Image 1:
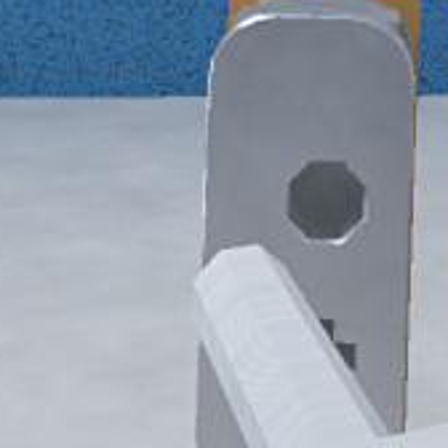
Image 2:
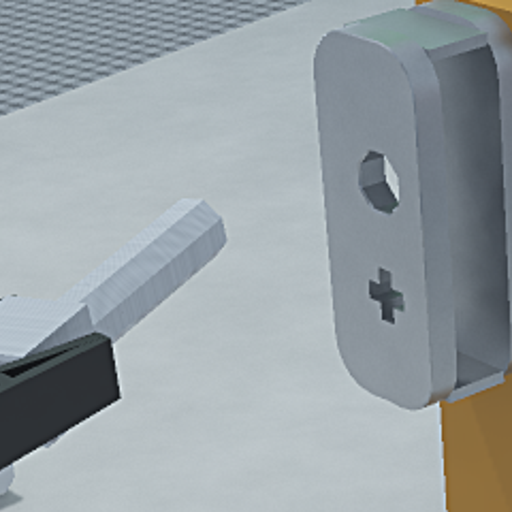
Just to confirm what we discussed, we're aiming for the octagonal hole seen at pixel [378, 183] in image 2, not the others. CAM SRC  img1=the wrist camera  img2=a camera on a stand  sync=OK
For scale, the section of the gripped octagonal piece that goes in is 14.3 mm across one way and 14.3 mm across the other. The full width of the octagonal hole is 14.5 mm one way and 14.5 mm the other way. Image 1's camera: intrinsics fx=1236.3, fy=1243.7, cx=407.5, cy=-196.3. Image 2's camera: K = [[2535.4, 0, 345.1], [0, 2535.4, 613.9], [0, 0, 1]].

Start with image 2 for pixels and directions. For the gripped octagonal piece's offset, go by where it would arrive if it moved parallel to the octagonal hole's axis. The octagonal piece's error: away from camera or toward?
Away from the camera.
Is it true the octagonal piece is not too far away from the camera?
No
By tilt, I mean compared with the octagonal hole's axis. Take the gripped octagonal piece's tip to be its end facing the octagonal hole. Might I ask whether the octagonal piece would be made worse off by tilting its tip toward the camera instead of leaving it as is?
No
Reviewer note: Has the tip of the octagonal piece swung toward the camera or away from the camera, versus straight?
The tip has swung 18.2° away from the camera.
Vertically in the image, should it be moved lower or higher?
Lower
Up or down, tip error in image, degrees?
Up 14.7°
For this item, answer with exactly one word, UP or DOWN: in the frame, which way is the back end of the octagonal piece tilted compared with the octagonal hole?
DOWN
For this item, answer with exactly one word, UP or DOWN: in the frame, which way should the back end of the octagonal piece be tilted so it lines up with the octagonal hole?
UP
